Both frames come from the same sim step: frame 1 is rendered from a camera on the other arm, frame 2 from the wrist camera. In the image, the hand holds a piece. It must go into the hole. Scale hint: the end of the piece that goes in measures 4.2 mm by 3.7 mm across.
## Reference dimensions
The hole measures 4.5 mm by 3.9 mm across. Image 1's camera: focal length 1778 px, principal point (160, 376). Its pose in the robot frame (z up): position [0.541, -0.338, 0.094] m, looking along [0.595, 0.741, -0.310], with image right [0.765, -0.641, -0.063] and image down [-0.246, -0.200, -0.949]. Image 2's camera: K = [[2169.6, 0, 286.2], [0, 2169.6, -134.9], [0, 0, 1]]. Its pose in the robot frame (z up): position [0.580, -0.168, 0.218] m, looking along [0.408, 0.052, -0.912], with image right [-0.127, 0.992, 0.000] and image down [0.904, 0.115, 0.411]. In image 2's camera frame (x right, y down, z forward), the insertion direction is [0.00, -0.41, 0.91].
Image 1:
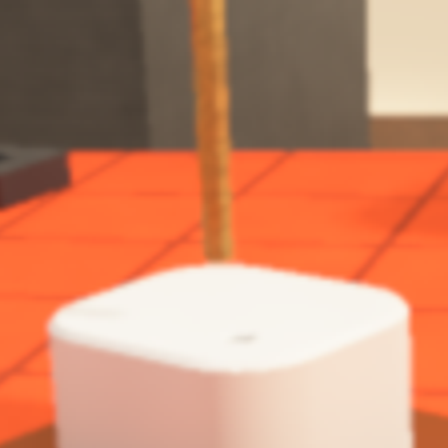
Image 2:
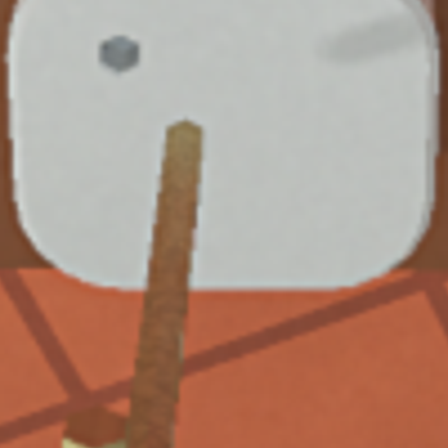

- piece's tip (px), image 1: (218, 260)
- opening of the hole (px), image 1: (240, 337)
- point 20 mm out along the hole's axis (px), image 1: (232, 187)
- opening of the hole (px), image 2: (120, 55)
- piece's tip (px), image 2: (185, 136)
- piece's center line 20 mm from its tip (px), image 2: (171, 251)
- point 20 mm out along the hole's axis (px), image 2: (105, 161)
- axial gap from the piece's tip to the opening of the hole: 9 mm
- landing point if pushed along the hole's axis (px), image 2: (189, 91)
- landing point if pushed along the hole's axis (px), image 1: (221, 321)
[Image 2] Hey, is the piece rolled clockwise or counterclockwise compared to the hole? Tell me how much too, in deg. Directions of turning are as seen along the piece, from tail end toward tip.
Unclear from this view: somewhere between 25° clockwise and 4° counterclockwise. A closer look or another angle would help.
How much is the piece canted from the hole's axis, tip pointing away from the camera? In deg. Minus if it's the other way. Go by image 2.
0
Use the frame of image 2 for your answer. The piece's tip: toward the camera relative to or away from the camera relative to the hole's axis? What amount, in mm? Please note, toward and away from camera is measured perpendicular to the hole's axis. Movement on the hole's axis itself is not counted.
away, 3 mm
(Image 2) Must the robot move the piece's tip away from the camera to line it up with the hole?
no
